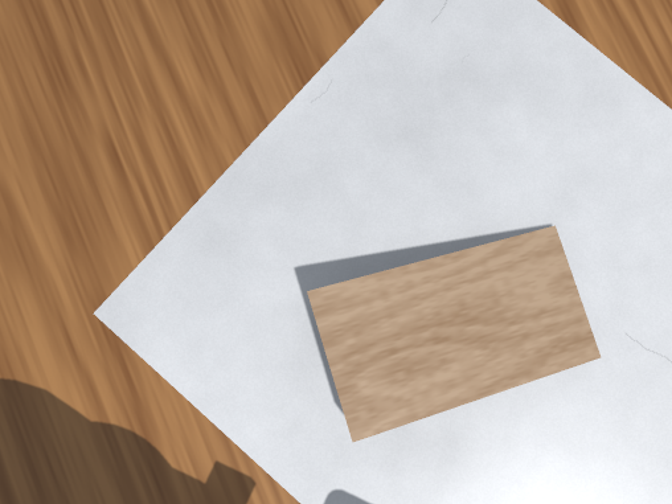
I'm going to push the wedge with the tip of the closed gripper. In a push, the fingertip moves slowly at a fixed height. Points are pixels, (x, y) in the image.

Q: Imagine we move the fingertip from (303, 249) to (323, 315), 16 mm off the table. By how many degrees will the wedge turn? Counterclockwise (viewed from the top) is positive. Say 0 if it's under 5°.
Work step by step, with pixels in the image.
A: In the image, it goes mostly down.
The center of mass is at (426, 337).
The push's line passes left of the center of mass.
Pushing down, left of the center of mass, turns it counterclockwise.
Answer: 17
